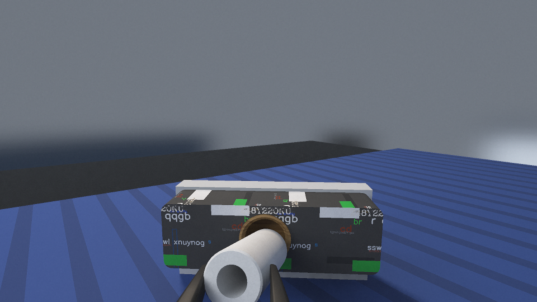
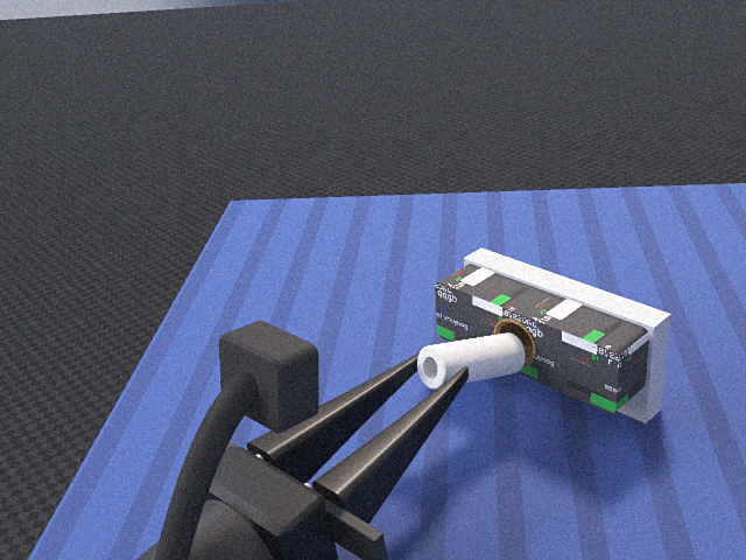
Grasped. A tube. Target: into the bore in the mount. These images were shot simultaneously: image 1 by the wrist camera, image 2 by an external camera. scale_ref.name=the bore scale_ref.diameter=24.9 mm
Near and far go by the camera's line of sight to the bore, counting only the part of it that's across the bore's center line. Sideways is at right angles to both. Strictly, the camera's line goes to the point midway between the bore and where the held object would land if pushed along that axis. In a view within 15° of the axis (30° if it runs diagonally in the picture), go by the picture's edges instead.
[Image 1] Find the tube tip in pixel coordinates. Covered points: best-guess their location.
[266, 250]

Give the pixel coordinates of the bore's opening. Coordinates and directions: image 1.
[264, 239]

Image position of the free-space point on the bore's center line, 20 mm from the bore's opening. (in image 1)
[262, 256]

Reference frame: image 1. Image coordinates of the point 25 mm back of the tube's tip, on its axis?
[255, 259]

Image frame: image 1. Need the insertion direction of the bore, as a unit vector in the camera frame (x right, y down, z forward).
[0.06, -0.16, 0.99]

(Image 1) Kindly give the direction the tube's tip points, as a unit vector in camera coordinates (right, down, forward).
[0.21, 0.13, 0.97]

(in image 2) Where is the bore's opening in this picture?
[514, 343]

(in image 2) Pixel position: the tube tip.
[510, 353]

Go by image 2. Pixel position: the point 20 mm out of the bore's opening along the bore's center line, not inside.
[493, 357]

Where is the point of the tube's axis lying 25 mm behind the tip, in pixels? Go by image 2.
[479, 358]

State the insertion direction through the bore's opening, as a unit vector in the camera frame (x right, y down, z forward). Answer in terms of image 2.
[0.71, -0.39, 0.58]

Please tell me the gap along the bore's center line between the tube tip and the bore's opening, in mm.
5.7

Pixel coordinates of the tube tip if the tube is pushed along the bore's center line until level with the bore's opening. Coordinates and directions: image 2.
[516, 349]

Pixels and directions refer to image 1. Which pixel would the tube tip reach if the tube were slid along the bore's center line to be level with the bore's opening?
[267, 245]

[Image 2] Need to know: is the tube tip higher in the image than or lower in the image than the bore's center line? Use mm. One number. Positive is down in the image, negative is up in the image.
3.5

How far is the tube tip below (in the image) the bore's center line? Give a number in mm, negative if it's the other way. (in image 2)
3.5

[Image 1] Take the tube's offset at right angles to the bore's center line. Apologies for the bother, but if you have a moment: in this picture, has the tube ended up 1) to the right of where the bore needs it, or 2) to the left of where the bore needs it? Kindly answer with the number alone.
1
